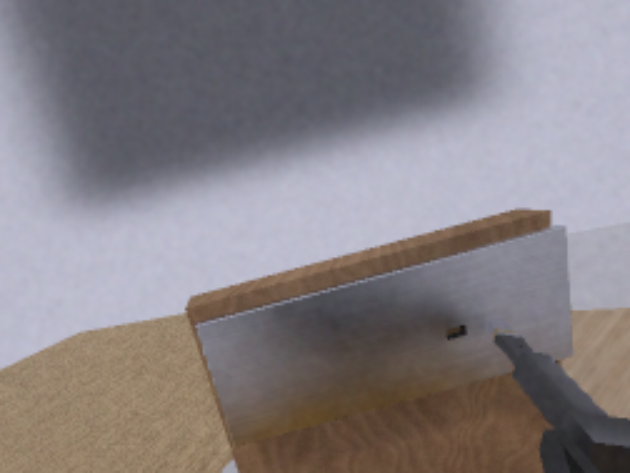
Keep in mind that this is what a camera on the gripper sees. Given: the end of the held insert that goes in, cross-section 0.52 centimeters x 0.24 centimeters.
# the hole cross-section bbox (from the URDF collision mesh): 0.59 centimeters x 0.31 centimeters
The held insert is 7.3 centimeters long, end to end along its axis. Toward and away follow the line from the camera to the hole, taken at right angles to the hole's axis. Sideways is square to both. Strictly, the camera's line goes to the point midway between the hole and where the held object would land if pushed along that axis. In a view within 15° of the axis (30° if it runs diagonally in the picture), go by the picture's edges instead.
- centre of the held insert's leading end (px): [493, 322]
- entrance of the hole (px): [456, 332]
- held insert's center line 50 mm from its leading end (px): [564, 404]
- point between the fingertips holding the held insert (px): [592, 439]
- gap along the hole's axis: 0.05 cm
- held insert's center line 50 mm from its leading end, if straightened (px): [593, 371]
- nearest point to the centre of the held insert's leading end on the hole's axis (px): [457, 332]
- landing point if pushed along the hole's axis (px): [492, 322]
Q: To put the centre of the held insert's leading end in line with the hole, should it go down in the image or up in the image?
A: down
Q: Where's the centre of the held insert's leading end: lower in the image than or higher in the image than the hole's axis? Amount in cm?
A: higher, 0.71 cm
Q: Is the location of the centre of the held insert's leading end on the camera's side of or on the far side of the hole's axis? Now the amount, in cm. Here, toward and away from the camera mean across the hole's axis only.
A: far side, 0.78 cm
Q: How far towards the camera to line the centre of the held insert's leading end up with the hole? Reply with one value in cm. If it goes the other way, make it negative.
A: +0.78
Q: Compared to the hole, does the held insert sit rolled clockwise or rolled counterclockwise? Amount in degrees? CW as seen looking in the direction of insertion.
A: Hard to tell from this view: probably between 31.0 degrees clockwise and 4.0 degrees counterclockwise. A closer look or another angle would help.
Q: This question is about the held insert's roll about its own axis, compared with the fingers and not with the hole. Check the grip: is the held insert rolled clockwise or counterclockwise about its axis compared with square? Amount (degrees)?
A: Can't tell exactly from this view: somewhere between 32.0 degrees clockwise and 3.0 degrees counterclockwise. I'd look again from closer, or from another side.
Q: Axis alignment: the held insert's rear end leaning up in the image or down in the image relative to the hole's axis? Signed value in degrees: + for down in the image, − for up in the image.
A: +9.7
